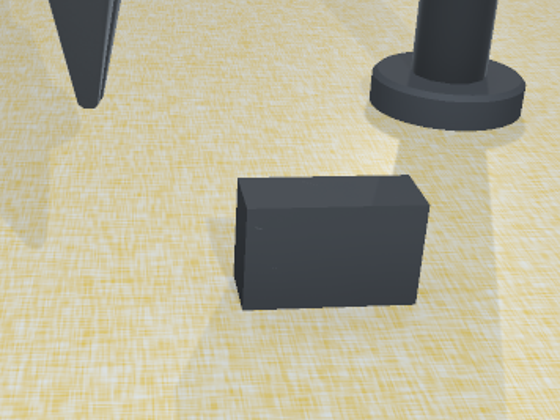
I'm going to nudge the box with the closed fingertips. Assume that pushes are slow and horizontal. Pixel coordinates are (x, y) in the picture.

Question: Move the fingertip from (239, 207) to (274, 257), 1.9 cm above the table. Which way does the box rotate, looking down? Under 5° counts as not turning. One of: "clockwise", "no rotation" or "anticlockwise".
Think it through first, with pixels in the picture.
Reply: In the picture, it goes mostly down.
The center of mass is at (327, 241). Projected to the push's height, it's at (326, 246).
The push's line passes left of the center of mass.
Pushing down, left of the center of mass, turns it counterclockwise.
Answer: anticlockwise
